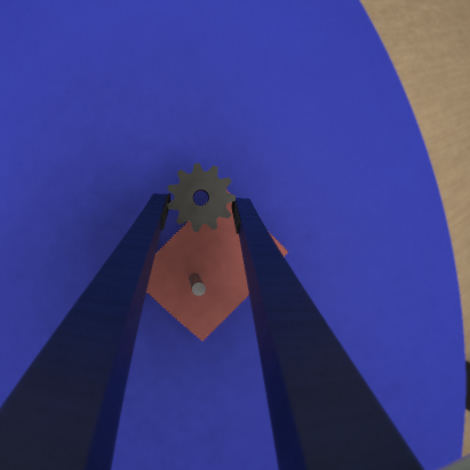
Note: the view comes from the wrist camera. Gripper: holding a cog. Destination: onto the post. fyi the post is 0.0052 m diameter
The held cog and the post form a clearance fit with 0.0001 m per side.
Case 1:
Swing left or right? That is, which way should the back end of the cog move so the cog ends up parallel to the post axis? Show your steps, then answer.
Leading end at (200, 198)
10 mm back along its center line: (201, 197)
If it were straight, that would be at (203, 196)
The difference has a component of 2.5 px left
At about 2.95 px/mm, that's 2.5 / 2.95 = 0.8 mm
Its back end leans asin(0.8 / 10) = 5° that way, so its leading end points right
So: right
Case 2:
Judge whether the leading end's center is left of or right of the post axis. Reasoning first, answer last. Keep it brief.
Leading end at (200, 198), post at (198, 289)
Gap along the axis ≈ 1.2 mm
Pushed straight on, it lands at (200, 198)
Its miss has a component of 1.8 px right
Scale that way ≈ 2.68 px/mm
Offset = 1.8 / 2.68 = 0.7 mm
So: right
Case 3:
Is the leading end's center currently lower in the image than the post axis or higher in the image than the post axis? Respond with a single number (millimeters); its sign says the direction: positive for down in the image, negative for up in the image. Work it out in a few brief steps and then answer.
Leading end at (200, 198), post at (198, 289)
Gap along the axis ≈ 1.2 mm
Pushed straight on, it lands at (200, 198)
Its miss has a component of 91.5 px up in the image
Scale that way ≈ 2.67 px/mm
Offset = 91.5 / 2.67 = 34.3 mm
So: -34.3
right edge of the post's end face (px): (205, 289)
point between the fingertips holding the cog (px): (201, 200)
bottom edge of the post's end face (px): (198, 295)
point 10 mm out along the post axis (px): (201, 295)
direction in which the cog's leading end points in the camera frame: [-0.07, 0.07, 1.00]
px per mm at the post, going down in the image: 2.6
